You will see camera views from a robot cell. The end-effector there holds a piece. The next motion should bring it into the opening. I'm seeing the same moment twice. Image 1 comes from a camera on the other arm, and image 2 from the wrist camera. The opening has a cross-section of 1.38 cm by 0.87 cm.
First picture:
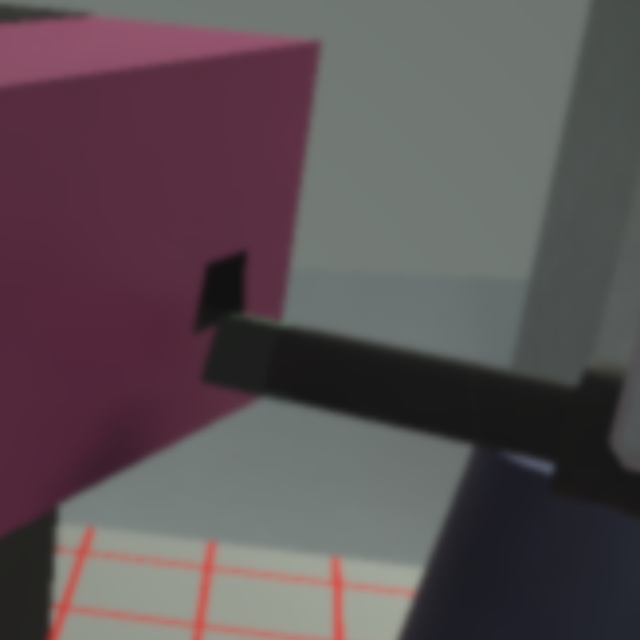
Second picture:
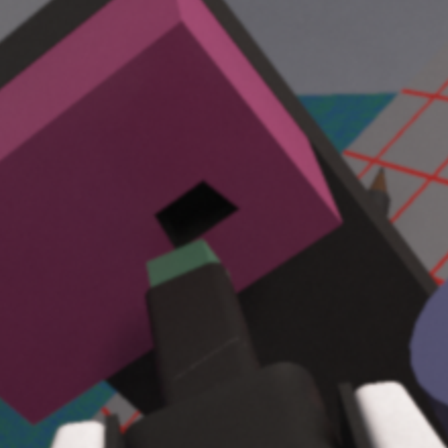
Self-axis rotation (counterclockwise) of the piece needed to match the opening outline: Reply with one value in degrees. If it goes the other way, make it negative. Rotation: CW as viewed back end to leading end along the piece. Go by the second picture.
14.7
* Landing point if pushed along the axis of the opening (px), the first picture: (193, 340)
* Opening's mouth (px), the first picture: (222, 290)
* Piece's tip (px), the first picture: (227, 348)
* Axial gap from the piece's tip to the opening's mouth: 4.7 mm
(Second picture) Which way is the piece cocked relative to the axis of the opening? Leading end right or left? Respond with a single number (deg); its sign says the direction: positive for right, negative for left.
-3.1
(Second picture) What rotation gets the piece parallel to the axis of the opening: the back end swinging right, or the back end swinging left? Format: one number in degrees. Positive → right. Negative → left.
-3.1
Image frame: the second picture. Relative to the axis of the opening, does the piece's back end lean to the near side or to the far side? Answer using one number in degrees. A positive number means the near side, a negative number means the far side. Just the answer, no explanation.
1.6
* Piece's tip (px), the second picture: (183, 268)
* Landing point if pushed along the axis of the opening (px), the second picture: (181, 253)
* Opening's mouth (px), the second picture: (193, 214)
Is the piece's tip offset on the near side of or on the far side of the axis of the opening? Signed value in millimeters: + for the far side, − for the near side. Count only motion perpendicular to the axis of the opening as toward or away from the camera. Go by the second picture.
7.5
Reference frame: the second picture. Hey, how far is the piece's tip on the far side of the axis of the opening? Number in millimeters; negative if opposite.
7.5
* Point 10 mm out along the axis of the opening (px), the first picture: (295, 306)
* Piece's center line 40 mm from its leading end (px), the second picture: (220, 418)
